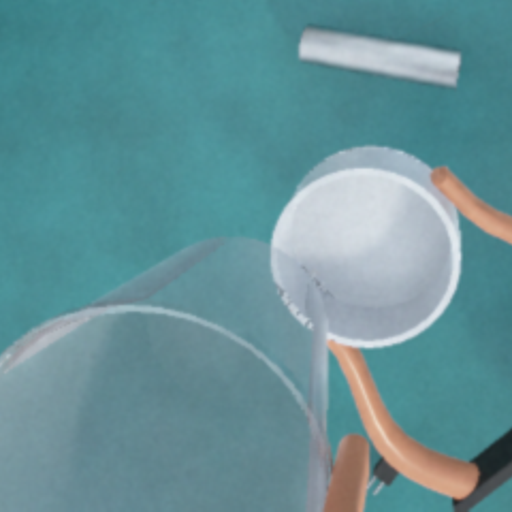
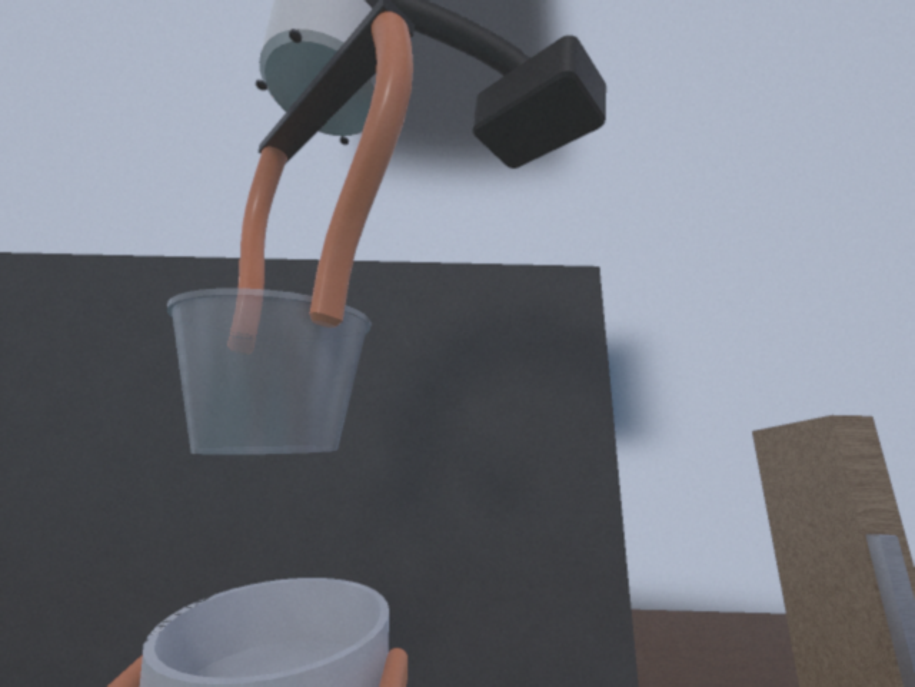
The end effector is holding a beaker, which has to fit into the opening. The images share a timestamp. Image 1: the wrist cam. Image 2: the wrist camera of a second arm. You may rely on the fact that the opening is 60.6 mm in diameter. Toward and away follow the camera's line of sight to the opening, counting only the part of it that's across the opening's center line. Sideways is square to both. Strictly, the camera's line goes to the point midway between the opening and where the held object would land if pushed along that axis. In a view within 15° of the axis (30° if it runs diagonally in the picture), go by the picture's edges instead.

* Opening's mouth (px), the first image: (365, 259)
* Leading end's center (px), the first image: (235, 323)
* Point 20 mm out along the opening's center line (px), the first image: (357, 291)
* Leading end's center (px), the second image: (268, 450)
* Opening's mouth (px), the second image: (278, 617)
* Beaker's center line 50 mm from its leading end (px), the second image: (277, 320)
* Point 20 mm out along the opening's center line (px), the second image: (282, 546)
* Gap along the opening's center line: 47.0 mm
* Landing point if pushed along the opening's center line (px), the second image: (260, 586)
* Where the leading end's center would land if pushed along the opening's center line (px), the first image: (281, 241)
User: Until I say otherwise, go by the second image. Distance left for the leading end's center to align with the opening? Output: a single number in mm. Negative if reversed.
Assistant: -6.0
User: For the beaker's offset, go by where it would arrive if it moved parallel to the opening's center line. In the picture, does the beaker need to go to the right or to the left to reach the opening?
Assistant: It needs to go to the right.
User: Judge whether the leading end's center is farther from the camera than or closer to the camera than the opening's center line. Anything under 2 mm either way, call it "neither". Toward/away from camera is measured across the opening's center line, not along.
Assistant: Farther
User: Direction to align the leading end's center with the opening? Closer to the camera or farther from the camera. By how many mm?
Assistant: Closer, 28.9 mm
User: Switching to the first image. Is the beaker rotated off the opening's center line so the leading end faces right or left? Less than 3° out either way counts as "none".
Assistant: none
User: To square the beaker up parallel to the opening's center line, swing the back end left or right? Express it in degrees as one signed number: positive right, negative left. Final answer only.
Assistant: +1
